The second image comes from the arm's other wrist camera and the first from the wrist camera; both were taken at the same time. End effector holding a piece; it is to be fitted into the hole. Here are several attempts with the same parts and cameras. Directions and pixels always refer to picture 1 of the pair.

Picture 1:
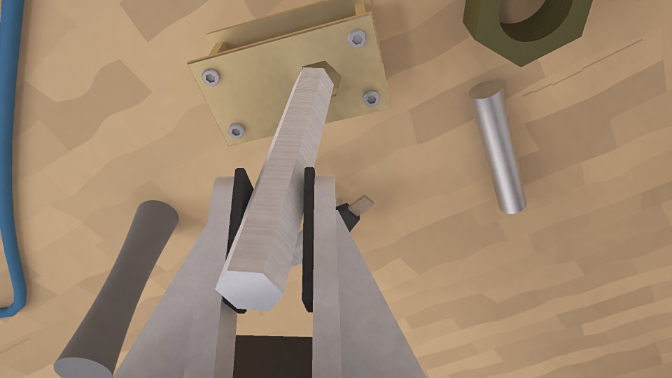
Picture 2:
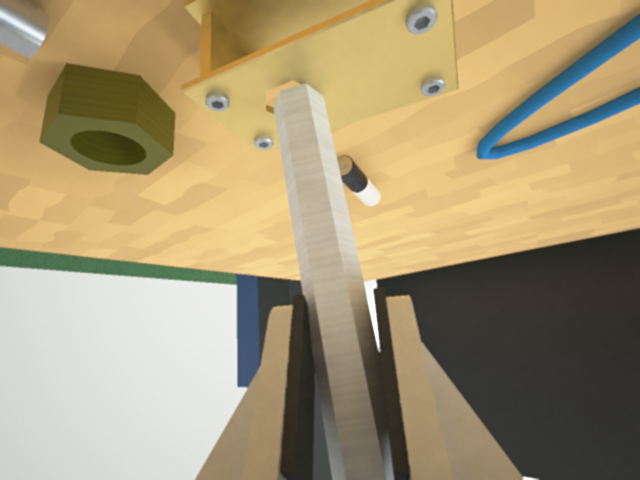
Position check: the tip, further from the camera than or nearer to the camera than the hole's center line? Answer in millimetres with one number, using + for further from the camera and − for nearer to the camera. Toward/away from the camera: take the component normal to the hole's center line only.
0.5
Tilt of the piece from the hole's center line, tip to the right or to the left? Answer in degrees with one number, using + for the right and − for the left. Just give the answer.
6
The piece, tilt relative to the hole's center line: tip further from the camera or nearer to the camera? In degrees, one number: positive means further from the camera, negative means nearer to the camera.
-2
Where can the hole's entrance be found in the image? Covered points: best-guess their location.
(319, 81)

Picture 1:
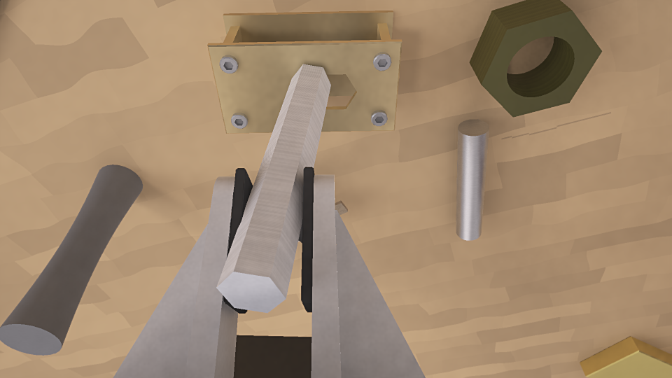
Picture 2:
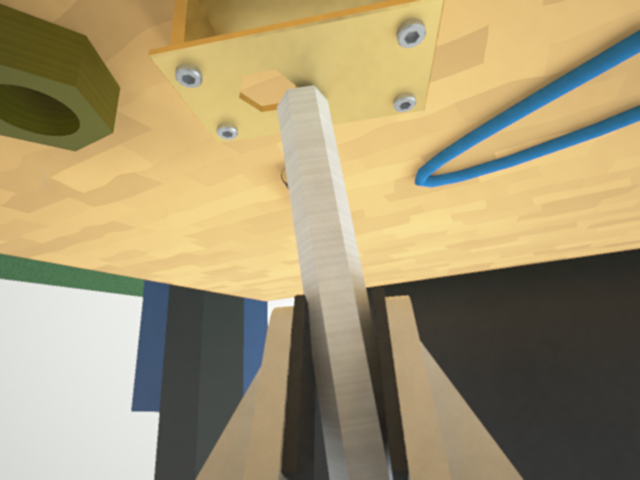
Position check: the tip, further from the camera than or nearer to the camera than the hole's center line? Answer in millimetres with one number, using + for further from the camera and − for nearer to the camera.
-3.8
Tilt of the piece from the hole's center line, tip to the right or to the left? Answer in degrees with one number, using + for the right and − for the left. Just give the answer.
6
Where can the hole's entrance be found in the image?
(334, 92)

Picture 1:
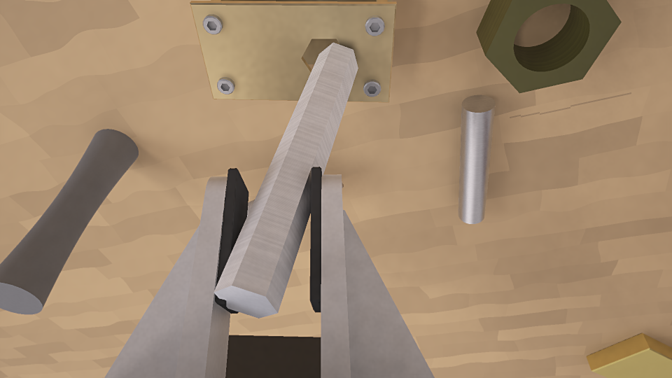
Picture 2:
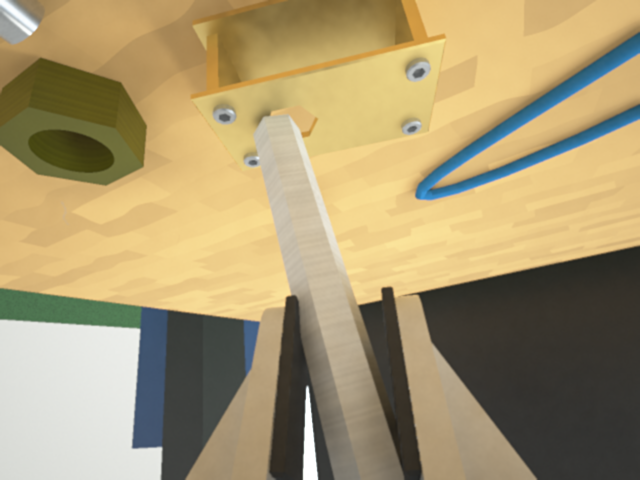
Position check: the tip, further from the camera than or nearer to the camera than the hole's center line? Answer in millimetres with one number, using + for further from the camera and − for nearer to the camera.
-0.6
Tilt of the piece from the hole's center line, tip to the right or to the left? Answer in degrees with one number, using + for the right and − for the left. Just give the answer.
8
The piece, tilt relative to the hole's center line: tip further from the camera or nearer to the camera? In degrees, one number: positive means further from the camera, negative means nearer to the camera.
-7
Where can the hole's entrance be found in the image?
(324, 58)

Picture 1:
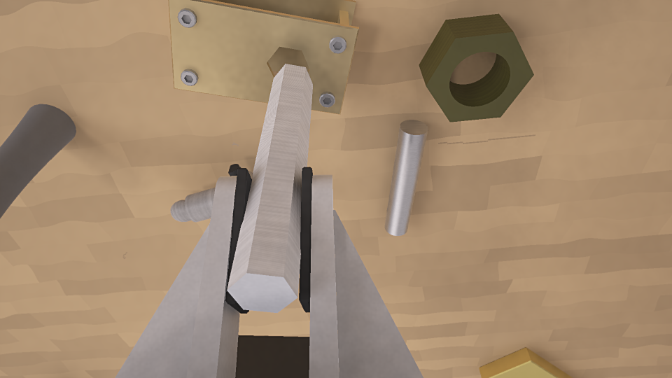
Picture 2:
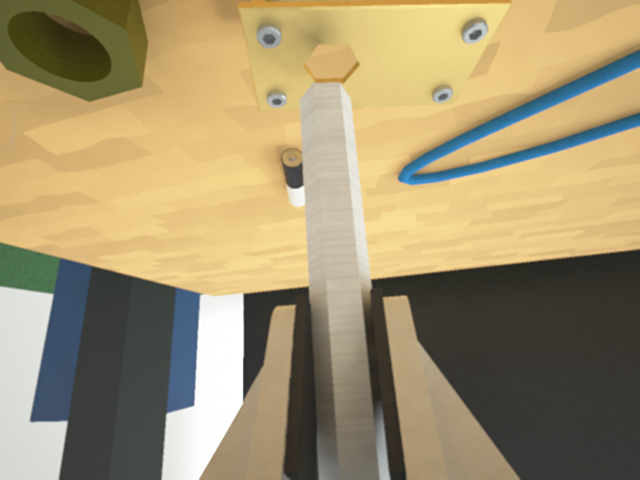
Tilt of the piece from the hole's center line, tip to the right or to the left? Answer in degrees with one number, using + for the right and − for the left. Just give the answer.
0
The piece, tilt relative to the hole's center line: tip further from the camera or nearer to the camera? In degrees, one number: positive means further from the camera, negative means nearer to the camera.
0
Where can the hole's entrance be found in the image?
(288, 66)
